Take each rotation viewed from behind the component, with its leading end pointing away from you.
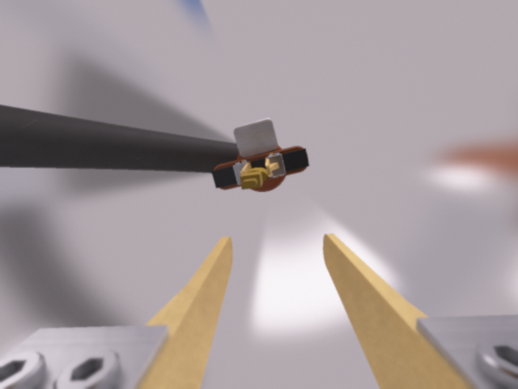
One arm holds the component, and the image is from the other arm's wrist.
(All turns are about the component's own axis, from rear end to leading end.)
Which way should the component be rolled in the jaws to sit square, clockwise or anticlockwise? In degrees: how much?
6° clockwise
